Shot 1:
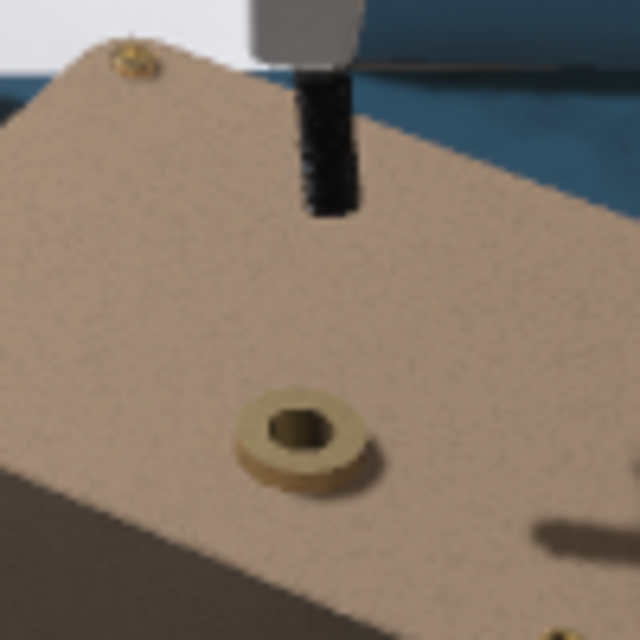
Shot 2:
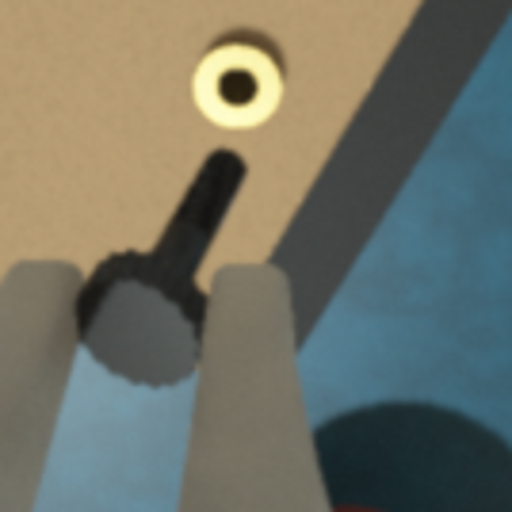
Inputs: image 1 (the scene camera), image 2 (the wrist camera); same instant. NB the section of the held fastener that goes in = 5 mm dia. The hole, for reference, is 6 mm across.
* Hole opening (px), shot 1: (301, 430)
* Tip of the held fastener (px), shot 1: (333, 208)
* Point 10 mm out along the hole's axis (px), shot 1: (310, 341)
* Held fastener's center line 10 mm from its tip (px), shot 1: (323, 96)
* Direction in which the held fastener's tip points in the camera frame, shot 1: [0.13, 0.91, 0.40]
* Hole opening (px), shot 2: (237, 87)
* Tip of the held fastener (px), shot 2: (227, 165)
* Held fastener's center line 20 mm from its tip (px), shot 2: (155, 295)
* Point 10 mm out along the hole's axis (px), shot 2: (233, 117)
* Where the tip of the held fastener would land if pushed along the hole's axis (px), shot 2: (238, 81)
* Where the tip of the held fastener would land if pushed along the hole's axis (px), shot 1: (310, 431)

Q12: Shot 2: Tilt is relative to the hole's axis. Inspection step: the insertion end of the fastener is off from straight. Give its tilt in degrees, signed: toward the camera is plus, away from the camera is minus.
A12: 12°

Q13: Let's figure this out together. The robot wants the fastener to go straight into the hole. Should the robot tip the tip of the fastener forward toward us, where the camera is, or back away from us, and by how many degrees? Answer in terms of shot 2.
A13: Back away from us, 12 degrees.

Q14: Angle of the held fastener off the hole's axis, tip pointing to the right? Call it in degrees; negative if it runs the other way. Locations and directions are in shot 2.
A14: 14

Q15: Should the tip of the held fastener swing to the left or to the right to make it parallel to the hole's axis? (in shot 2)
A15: Left

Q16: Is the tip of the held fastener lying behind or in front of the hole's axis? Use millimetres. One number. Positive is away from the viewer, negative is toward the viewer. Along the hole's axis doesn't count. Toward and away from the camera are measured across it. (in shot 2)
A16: -0.8

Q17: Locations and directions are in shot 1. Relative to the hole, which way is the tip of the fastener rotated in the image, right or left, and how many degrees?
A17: Right, 10 degrees

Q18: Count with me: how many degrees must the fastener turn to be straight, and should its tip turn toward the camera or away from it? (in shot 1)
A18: 15 degrees, away from the camera.

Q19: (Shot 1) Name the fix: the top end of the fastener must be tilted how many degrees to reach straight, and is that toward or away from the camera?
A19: 15 degrees toward the camera

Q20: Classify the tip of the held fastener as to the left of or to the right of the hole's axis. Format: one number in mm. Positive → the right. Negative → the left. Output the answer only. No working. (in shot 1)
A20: 0.8
